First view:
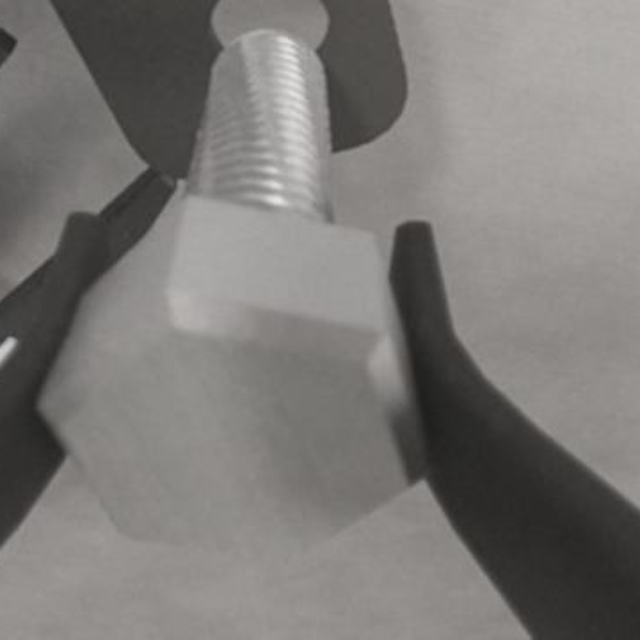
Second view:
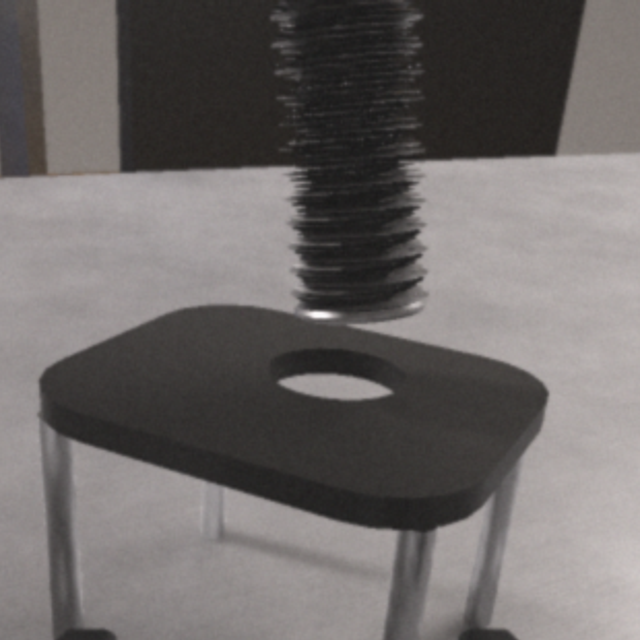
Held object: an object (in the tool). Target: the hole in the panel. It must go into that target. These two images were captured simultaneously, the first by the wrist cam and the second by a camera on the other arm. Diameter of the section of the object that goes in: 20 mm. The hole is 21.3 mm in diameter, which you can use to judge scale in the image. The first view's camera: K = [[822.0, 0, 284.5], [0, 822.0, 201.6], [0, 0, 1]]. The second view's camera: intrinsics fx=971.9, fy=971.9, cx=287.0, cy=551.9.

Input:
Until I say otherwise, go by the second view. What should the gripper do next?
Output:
Swing the object's tail end 9° right and 6° towards the camera, pivoting on its tip. Shift the object 3 mm left and 2 mm away from the camera. Then push it straight in.
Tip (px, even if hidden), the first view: (268, 81)
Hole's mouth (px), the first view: (270, 31)
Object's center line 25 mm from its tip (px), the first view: (263, 150)
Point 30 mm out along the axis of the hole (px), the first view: (266, 136)
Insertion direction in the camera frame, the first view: [0.00, -0.68, 0.73]
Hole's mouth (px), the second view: (336, 372)
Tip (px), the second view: (360, 311)
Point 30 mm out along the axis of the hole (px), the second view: (356, 163)
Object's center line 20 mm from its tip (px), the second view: (353, 163)
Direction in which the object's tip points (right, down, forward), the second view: [0.08, 0.91, 0.41]
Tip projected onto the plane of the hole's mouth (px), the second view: (353, 379)
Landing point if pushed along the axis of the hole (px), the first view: (269, 48)
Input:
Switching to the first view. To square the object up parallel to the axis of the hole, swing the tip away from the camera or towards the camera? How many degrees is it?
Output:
11° towards
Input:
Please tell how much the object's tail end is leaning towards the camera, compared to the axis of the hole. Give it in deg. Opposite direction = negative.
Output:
11
